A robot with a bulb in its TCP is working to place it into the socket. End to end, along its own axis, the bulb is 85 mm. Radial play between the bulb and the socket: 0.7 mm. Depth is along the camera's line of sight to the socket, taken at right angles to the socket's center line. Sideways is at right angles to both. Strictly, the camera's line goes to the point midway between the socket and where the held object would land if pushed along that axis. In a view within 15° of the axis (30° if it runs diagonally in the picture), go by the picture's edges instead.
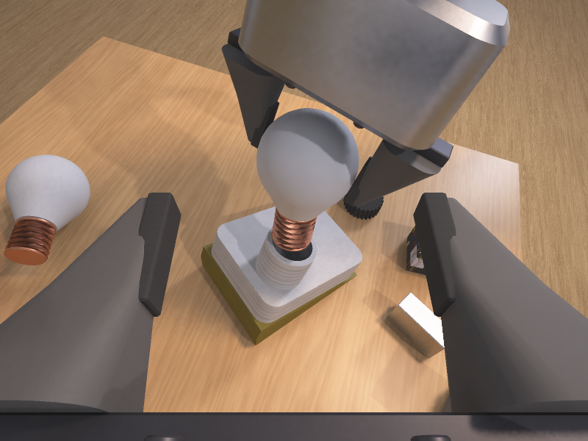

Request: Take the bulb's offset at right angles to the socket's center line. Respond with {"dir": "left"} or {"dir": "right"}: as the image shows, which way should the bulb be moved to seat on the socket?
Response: {"dir": "right"}
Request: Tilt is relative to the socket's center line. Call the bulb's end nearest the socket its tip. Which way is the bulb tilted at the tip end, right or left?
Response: Right
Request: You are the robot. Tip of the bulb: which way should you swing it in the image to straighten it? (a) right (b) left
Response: b
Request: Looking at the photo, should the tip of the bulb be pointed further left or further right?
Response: It should be pointed further left.
